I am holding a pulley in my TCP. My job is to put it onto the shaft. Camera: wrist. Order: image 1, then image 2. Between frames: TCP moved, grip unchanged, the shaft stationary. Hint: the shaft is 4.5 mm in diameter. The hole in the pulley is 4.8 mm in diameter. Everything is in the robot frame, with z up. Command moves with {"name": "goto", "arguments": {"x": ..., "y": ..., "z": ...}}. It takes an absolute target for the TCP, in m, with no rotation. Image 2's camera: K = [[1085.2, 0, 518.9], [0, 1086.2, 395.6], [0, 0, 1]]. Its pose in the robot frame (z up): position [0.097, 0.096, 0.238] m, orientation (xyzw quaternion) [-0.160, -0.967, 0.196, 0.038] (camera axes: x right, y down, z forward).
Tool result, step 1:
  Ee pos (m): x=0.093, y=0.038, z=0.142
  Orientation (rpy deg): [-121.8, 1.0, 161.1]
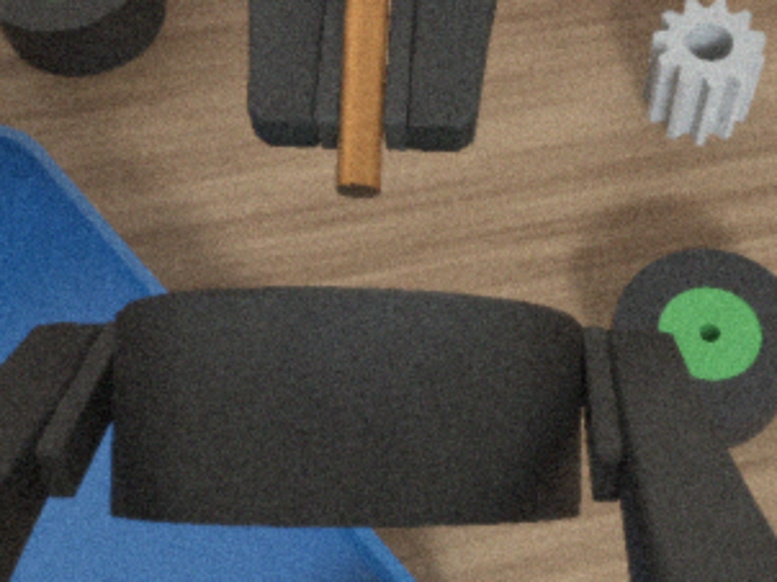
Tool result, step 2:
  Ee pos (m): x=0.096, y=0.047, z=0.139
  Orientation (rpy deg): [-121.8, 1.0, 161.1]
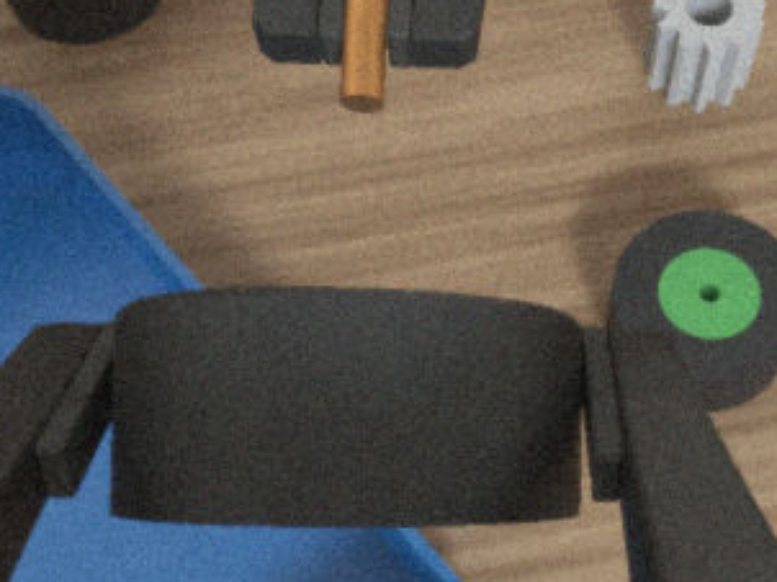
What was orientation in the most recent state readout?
[-121.8, 1.0, 161.1]

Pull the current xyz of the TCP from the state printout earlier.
x=0.096, y=0.047, z=0.139

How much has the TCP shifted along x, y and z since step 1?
x=0.003, y=0.009, z=-0.003

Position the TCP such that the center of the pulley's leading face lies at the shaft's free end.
{"name": "goto", "arguments": {"x": 0.089, "y": 0.026, "z": 0.144}}
